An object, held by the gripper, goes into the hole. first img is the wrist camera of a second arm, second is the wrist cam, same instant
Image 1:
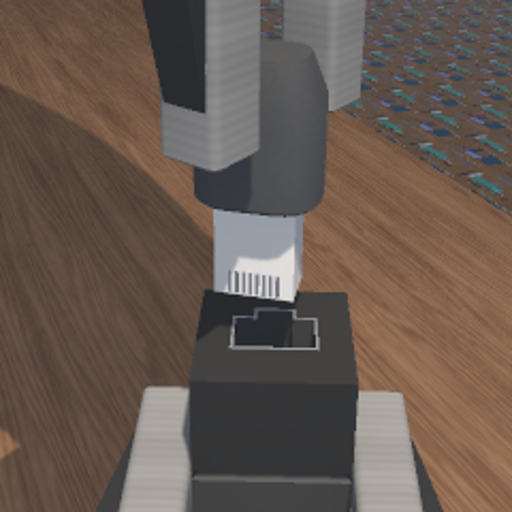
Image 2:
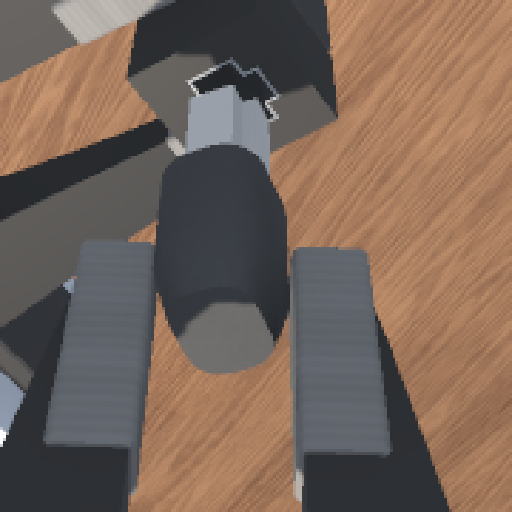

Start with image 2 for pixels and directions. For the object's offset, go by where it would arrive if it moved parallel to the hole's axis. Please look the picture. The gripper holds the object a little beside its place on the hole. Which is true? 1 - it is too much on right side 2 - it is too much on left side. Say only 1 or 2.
2
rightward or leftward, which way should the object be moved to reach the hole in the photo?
rightward
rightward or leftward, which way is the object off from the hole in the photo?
leftward
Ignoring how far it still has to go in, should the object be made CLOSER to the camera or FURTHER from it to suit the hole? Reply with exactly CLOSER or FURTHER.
FURTHER
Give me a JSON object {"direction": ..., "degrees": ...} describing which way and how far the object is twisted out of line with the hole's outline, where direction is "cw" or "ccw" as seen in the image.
{"direction": "cw", "degrees": 11.7}
